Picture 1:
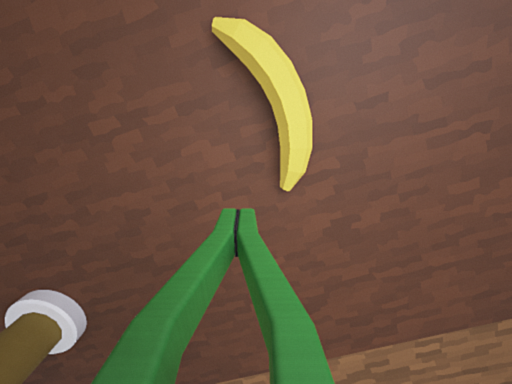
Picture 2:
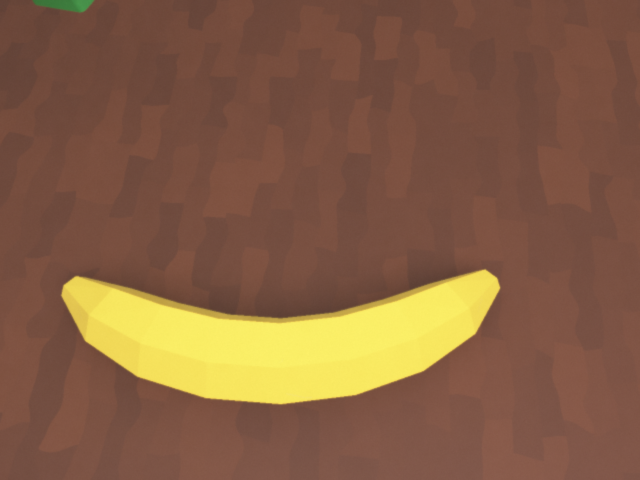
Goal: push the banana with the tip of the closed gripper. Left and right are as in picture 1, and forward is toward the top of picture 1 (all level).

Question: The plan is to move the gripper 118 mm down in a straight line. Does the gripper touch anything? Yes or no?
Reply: No
